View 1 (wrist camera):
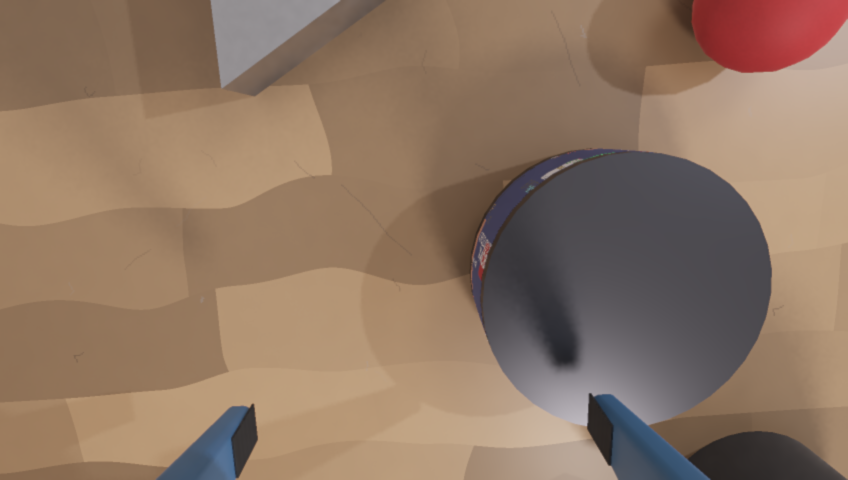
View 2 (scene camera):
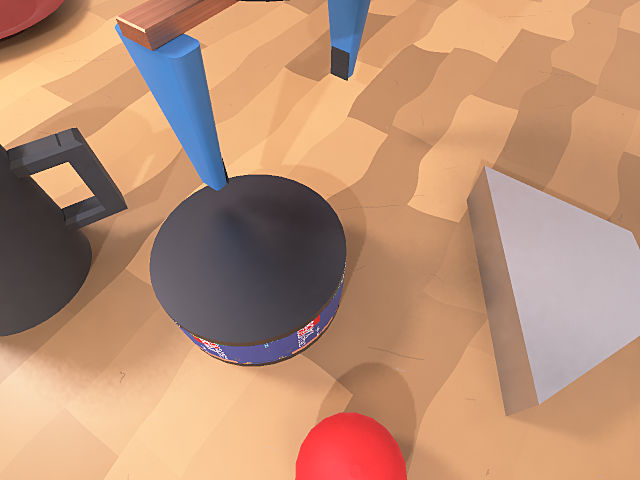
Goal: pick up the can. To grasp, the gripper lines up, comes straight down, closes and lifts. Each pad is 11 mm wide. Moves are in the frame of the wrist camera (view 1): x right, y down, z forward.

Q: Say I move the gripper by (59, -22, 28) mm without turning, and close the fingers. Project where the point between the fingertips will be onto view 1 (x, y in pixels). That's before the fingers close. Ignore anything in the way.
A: (599, 321)

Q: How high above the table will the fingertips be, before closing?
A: 17 mm

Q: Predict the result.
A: It's held firmly, and lifts cleanly.
